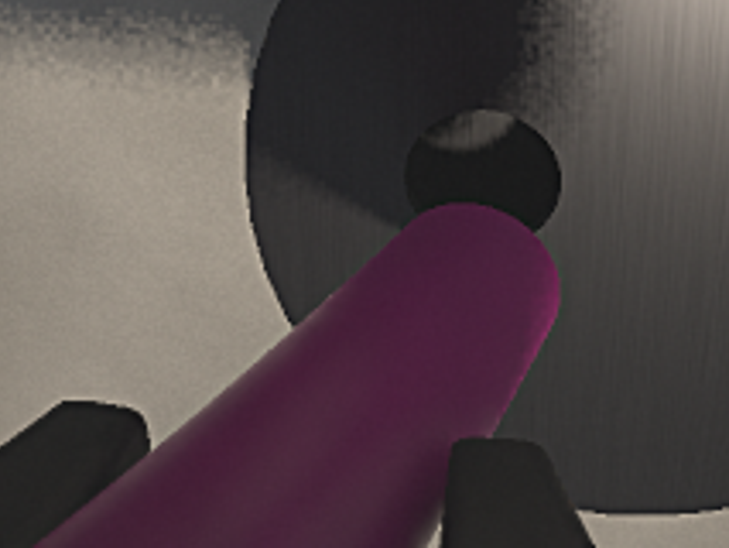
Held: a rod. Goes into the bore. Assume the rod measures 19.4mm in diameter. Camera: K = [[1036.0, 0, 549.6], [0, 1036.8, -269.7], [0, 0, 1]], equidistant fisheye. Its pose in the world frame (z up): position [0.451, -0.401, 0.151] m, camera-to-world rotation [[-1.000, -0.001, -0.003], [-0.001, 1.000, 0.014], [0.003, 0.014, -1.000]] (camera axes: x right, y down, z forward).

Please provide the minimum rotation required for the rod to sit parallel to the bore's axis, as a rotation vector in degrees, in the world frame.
[-7, -13, 0]

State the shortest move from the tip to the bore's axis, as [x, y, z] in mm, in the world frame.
[0.2, -2.4, 0.0]

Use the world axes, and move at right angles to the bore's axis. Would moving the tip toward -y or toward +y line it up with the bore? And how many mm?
2.4 mm -y

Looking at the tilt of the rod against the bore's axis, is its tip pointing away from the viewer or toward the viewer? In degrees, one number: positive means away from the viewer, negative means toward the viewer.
+5

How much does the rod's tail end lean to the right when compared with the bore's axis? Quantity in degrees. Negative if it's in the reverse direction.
-14

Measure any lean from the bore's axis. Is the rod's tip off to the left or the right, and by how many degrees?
The right, 14°

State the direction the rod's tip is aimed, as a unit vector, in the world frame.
[-0.22, 0.12, -0.97]

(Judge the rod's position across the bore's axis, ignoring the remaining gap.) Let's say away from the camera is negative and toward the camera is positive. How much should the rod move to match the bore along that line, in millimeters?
+2.4 mm

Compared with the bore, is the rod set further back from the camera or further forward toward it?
Further back

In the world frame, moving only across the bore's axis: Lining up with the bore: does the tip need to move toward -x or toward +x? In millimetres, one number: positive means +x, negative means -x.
+0.2

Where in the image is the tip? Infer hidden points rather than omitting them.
[472, 284]

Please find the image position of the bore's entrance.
[482, 181]

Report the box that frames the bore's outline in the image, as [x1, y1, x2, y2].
[404, 110, 561, 248]

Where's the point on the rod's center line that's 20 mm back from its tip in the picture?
[409, 364]

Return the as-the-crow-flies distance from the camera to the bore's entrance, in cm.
13.6 cm

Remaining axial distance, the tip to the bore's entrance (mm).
21.7 mm

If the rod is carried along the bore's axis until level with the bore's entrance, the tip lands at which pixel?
[484, 198]
